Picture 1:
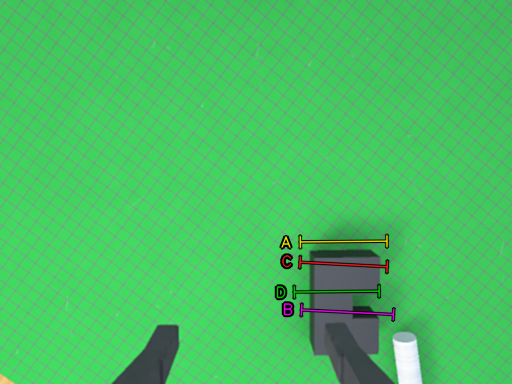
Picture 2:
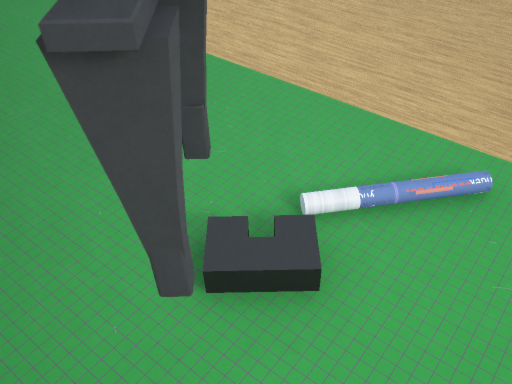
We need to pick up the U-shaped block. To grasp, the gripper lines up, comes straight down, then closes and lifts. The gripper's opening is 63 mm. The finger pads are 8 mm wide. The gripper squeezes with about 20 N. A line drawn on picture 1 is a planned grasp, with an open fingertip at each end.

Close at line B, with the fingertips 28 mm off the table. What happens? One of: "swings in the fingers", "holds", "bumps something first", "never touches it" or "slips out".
never touches it
